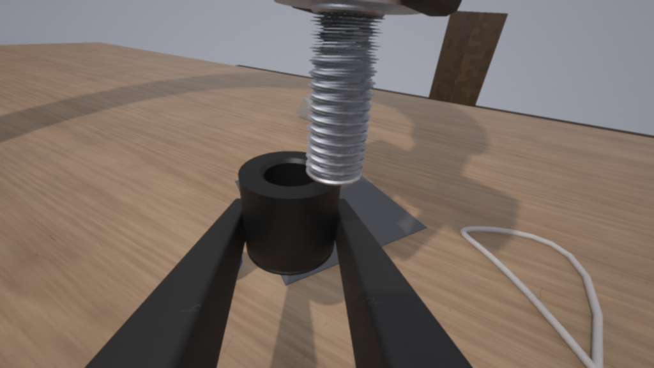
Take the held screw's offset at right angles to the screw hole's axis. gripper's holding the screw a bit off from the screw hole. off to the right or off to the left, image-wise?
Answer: to the right

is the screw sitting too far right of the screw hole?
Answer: yes

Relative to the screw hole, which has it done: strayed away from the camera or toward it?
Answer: toward

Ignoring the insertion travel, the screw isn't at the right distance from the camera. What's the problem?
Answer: It's too close to the camera.
